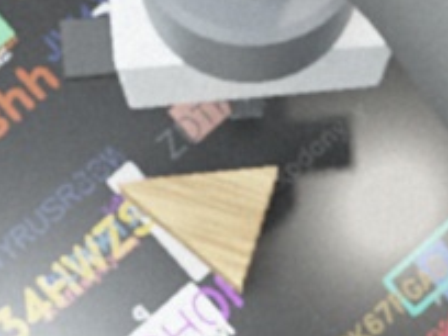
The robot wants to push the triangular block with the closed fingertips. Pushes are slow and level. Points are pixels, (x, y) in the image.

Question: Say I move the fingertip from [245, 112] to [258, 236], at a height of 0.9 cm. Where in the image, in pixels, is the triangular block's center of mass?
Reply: [211, 218]

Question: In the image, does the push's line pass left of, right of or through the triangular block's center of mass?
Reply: Right of it

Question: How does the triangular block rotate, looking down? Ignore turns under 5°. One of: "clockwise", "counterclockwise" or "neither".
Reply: clockwise
